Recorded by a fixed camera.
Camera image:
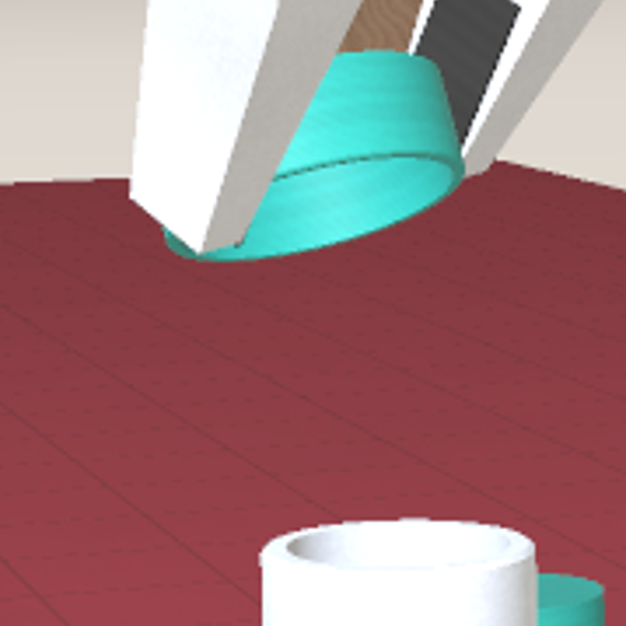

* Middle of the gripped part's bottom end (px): (317, 209)
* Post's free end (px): (398, 544)
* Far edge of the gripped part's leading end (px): (331, 246)
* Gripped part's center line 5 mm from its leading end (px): (306, 165)
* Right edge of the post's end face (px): (529, 541)
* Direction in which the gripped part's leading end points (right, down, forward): [0.25, 0.95, -0.19]
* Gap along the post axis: 36 mm
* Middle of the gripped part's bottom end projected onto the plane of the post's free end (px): (325, 535)
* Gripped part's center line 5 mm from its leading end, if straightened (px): (316, 162)
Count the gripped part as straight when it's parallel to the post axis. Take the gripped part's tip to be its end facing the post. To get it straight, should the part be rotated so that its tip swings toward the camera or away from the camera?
Away from the camera
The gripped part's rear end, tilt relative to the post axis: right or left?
Left
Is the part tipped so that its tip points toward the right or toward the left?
Its tip points toward the right.
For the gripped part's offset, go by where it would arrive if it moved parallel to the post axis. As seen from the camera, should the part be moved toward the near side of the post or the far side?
near
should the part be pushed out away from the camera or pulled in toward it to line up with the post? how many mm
pulled in toward the camera, 6 mm
